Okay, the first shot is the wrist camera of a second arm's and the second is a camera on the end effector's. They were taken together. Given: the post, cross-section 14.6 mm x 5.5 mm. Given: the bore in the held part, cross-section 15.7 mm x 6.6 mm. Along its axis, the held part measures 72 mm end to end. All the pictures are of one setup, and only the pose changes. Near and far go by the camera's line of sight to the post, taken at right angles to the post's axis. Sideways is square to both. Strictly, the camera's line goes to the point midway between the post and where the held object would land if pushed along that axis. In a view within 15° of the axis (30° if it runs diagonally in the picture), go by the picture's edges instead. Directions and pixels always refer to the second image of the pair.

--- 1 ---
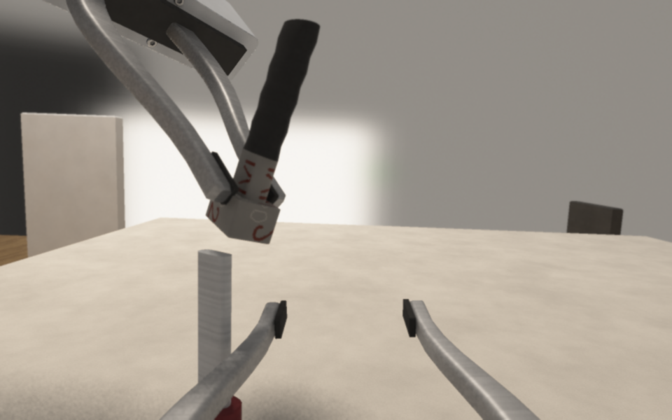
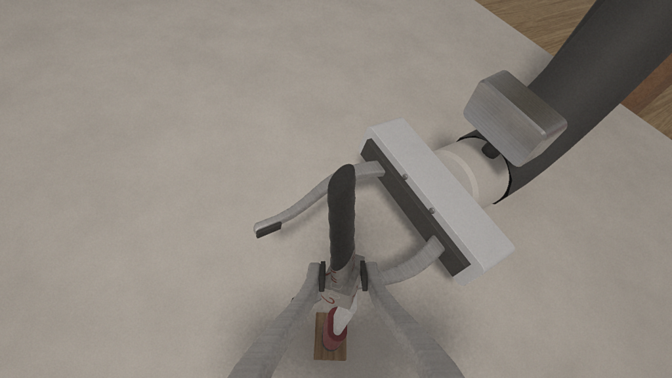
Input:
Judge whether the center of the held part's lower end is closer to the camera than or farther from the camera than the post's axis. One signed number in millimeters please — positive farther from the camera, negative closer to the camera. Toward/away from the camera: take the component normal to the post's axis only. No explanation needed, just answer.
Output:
1.1
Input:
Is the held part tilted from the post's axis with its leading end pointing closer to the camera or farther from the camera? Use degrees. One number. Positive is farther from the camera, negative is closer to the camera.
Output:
-8
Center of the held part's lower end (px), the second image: (343, 285)
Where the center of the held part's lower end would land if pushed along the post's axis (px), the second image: (341, 290)
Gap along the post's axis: 7.9 mm

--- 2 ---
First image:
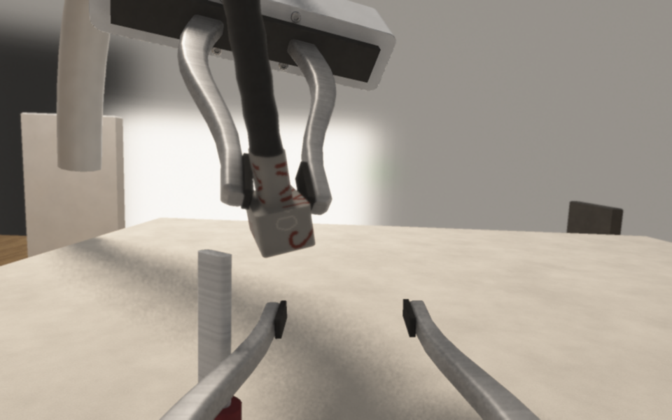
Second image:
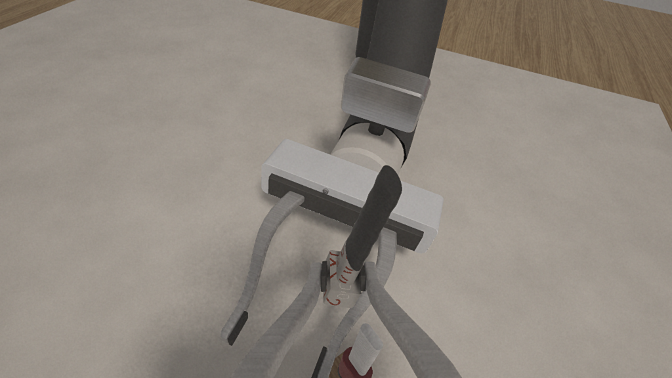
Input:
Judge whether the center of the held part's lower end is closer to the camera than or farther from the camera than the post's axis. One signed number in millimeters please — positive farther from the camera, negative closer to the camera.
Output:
14.7
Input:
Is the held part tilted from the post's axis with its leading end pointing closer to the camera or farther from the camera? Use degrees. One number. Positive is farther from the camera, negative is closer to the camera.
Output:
-14
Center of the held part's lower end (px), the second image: (337, 285)
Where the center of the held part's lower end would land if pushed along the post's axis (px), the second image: (336, 292)
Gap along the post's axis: 9.2 mm

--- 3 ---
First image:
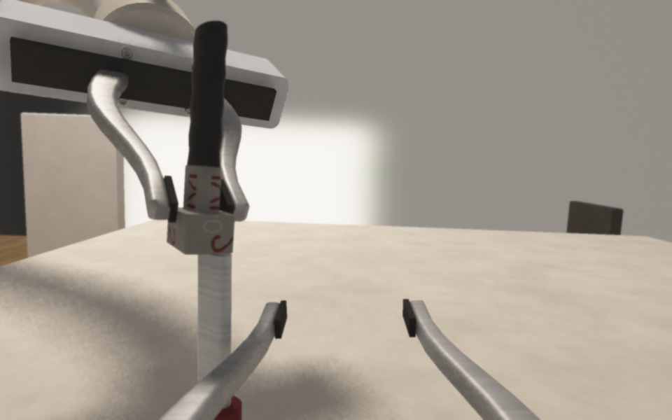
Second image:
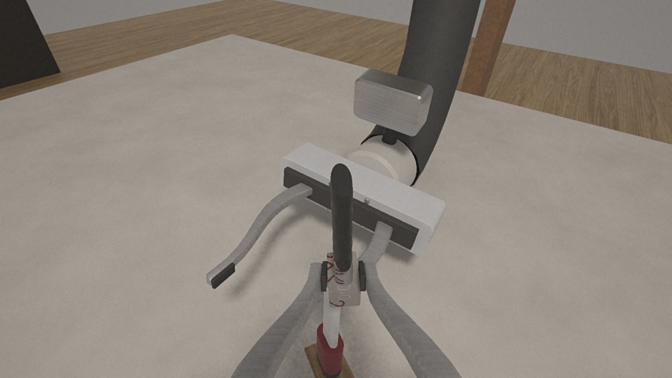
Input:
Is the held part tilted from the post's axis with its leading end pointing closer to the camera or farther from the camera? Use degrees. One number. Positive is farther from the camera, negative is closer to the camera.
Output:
2
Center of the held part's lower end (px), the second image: (343, 285)
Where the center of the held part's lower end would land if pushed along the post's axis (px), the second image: (343, 287)
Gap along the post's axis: 2.2 mm

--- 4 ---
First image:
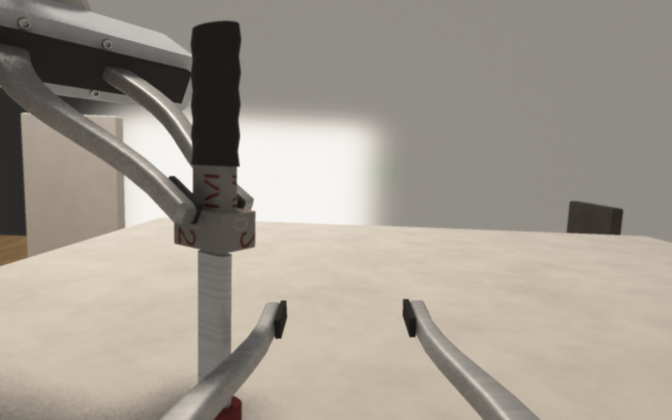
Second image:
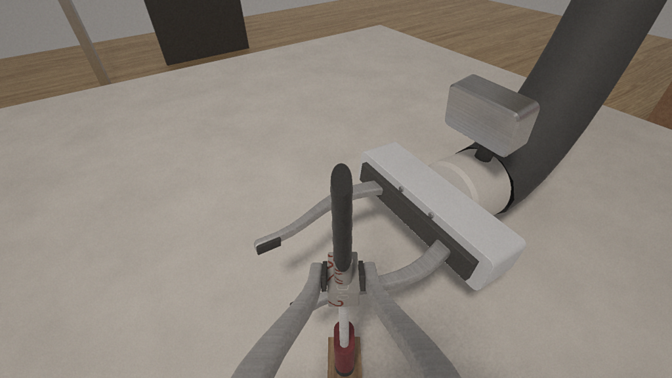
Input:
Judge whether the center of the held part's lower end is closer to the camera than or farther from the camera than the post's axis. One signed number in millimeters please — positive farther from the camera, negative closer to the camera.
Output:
0.0
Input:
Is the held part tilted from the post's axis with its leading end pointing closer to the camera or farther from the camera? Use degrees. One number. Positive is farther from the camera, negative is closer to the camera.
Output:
0
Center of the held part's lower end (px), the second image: (343, 285)
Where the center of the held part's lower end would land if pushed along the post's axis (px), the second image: (343, 288)
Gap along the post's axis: 2.6 mm

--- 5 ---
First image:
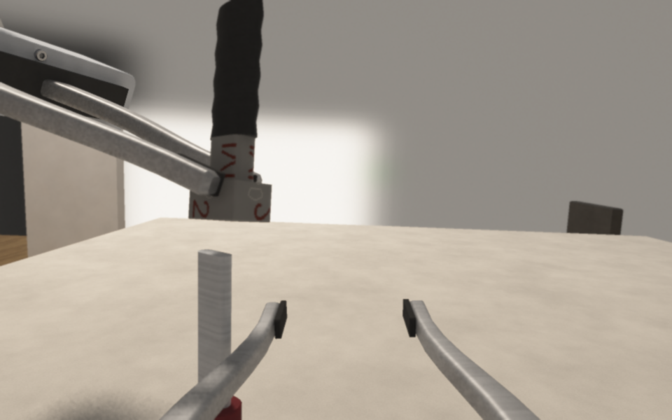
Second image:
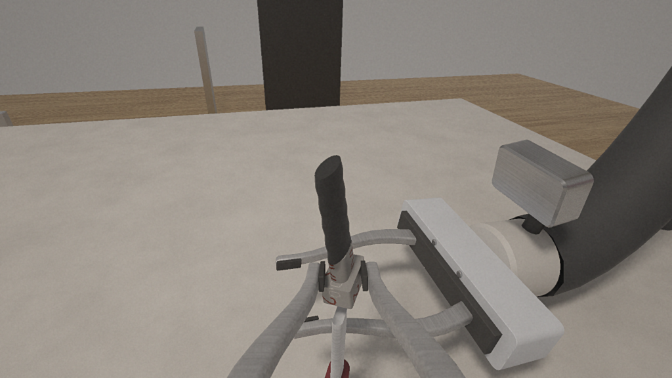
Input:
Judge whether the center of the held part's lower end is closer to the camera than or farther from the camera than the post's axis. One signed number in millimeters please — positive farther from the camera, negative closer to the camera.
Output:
7.1
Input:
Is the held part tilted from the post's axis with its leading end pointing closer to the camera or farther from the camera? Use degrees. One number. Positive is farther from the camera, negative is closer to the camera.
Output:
2
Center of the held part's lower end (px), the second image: (345, 287)
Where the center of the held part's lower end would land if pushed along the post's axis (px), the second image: (344, 303)
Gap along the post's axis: 12.0 mm
